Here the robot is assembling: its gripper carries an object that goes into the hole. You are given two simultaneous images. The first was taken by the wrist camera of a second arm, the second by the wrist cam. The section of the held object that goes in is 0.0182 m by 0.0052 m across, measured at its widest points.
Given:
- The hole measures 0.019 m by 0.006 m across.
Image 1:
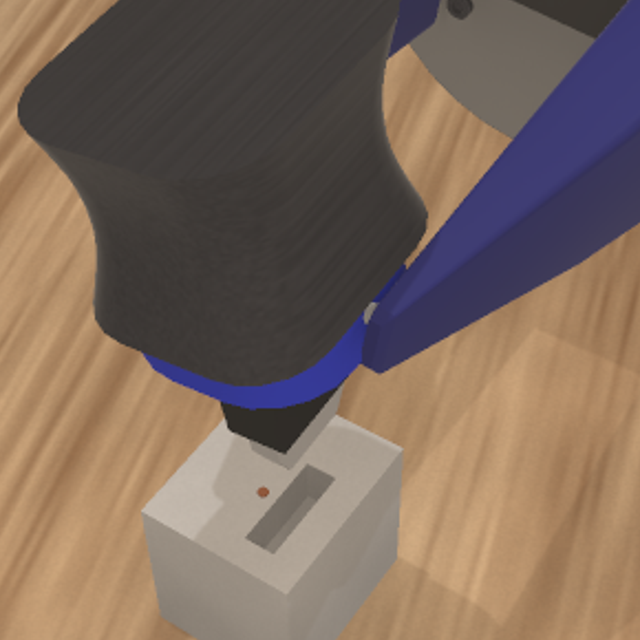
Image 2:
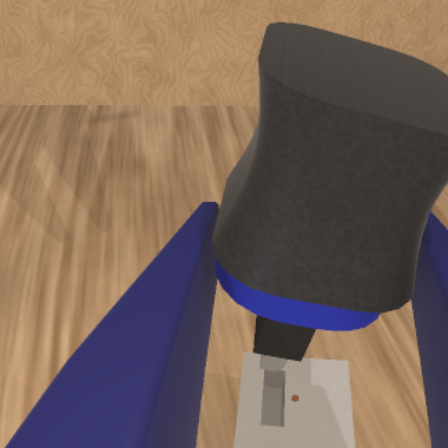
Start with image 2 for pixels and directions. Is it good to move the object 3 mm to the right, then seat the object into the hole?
No. Tilt the object's rear end 8 degrees to the left and 4 degrees toward the viewer, pivoting on its tip. Then make that move, and guide it straight in.
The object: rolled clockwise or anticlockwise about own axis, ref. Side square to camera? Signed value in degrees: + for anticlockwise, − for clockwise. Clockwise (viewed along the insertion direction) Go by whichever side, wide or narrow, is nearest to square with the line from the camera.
13
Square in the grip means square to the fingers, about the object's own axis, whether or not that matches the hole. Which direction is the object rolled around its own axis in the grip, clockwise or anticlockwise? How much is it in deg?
Anticlockwise, 1 degree
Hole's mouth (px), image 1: (291, 507)
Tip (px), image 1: (304, 437)
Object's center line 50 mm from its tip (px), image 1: (242, 193)
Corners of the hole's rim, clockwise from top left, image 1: (307, 463), (336, 478), (273, 554), (244, 538)
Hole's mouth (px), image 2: (273, 396)
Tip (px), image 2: (268, 349)
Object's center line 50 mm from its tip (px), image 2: (332, 179)
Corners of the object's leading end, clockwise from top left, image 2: (262, 328), (277, 331), (275, 371), (259, 368)
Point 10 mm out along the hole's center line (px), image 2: (277, 377)
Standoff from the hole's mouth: 22 mm
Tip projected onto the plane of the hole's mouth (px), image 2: (261, 395)
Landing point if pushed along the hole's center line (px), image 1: (306, 516)
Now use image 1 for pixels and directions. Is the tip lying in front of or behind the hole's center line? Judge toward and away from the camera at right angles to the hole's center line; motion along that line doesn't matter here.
In front
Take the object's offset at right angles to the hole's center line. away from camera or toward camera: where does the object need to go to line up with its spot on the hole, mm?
away from camera, 2 mm
